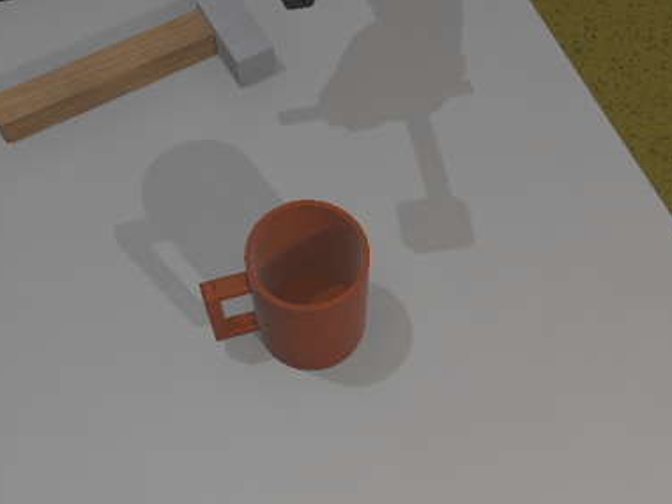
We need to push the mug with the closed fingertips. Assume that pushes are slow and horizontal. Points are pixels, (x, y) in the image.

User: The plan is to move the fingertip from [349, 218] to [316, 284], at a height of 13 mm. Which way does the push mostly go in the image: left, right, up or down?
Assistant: down

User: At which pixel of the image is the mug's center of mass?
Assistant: [299, 296]

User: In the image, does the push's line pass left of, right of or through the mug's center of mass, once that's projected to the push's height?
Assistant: Through it

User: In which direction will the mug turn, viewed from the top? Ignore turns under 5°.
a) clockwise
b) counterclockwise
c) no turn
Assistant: c
